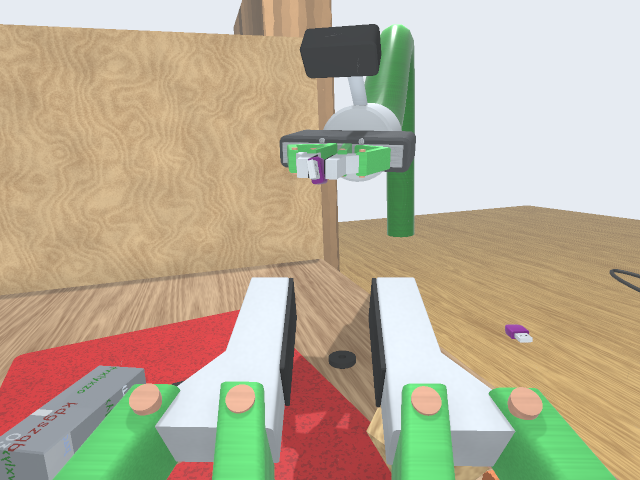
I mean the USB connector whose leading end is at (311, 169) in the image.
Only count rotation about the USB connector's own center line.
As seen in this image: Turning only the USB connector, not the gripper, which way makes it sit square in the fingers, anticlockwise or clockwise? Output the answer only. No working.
Clockwise

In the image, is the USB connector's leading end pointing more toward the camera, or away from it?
Toward

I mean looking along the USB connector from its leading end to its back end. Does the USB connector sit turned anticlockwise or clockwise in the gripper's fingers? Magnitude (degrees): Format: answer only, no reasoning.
Anticlockwise, 13.7°
